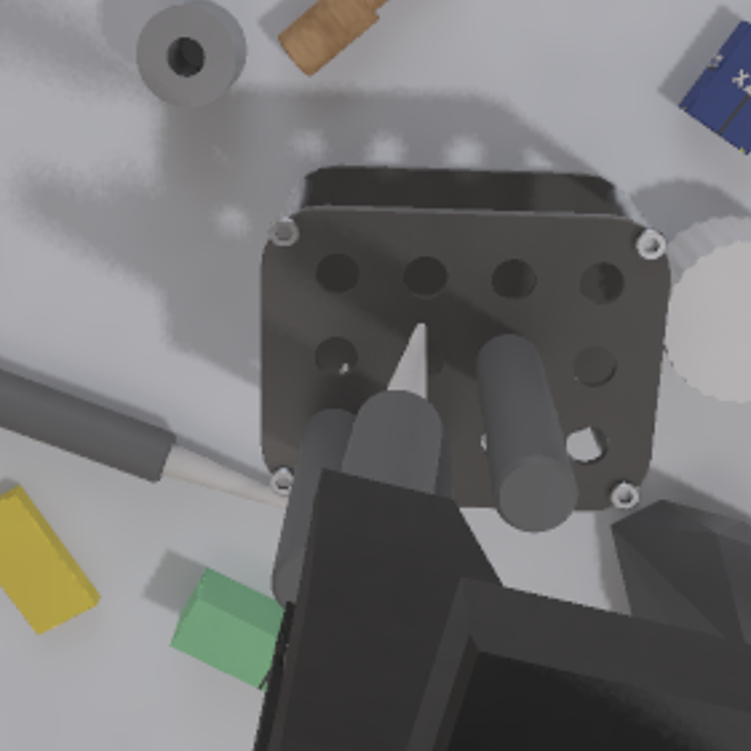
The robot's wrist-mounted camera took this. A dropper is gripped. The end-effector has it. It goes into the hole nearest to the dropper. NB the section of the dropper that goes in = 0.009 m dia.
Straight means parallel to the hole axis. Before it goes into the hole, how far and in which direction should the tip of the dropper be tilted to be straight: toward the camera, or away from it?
3° away from the camera

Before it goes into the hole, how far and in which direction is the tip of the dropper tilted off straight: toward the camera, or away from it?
3° toward the camera

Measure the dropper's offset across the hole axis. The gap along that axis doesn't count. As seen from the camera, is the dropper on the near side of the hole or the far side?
far

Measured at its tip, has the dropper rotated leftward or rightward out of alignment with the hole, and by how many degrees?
Rightward, 5°

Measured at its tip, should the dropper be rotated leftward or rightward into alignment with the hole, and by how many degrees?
Leftward, 5°

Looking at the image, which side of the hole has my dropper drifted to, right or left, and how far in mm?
Left, 1 mm

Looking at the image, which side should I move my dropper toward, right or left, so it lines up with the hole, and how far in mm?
Right, 1 mm

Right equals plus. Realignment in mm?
1 mm
